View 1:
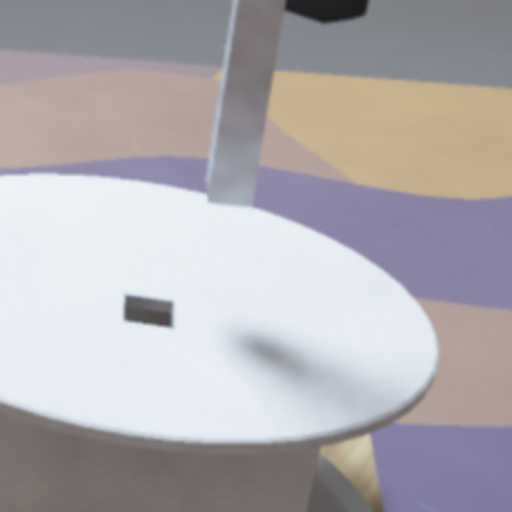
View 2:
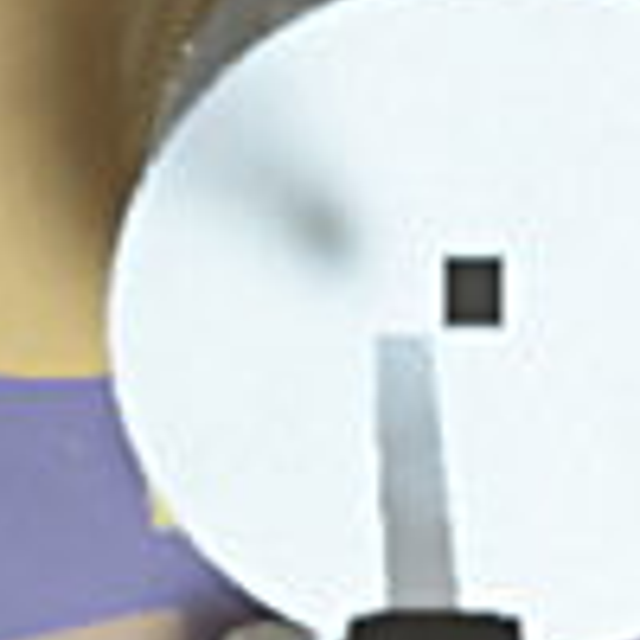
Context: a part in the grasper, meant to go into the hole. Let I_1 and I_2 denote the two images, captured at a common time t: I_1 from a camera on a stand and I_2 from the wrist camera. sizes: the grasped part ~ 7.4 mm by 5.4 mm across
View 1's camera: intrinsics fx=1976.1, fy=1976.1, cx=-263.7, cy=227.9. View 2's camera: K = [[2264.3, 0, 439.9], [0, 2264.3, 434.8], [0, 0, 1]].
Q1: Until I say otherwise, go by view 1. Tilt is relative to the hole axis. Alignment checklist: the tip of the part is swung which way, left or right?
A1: right
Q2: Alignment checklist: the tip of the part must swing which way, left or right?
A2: left
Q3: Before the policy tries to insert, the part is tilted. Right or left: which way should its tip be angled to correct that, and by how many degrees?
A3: Left, 2 degrees
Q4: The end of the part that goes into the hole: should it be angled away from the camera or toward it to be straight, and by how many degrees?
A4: Toward the camera, 3°
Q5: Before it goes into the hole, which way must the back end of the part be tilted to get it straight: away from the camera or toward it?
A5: The back end must be tilted 3° away from the camera.
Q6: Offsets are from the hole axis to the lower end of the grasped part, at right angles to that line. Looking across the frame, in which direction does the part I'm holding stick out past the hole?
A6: To the right.
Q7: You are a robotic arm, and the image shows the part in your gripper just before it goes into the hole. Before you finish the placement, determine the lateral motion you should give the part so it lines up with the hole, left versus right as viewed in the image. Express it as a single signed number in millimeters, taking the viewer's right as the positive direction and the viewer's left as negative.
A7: -7.0 mm
